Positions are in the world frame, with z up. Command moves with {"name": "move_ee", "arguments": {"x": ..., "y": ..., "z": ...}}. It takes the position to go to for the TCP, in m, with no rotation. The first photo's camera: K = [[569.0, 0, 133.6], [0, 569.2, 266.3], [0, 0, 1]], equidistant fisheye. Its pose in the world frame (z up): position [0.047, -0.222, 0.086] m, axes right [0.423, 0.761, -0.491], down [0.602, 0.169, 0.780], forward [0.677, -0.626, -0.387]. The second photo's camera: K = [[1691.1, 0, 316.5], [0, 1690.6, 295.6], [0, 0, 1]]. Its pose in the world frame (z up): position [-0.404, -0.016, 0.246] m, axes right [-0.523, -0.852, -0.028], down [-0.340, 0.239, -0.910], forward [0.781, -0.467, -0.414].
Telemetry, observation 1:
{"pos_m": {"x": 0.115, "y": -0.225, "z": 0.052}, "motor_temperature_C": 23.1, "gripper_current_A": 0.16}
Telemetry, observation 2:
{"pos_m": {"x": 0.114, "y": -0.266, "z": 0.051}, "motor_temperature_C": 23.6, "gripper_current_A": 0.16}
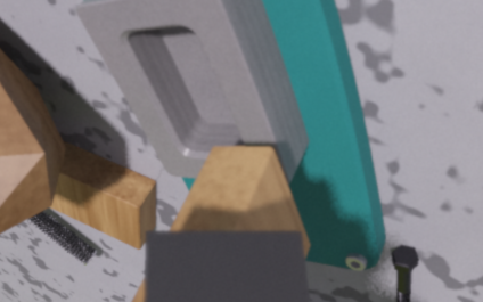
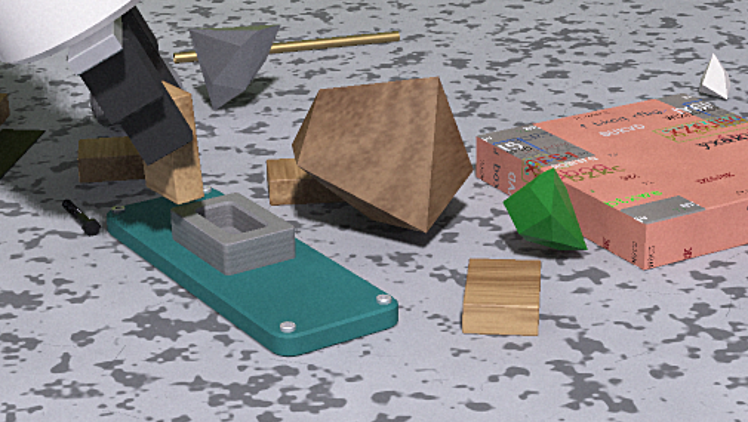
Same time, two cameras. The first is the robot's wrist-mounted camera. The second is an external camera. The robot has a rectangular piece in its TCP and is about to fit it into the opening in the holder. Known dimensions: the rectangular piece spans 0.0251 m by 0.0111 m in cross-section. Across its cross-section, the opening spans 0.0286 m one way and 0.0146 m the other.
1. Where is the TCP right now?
{"x": 0.114, "y": -0.266, "z": 0.051}
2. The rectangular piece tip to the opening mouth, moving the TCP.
{"name": "move_ee", "arguments": {"x": 0.099, "y": -0.280, "z": 0.043}}
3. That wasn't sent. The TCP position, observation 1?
{"x": 0.115, "y": -0.225, "z": 0.052}
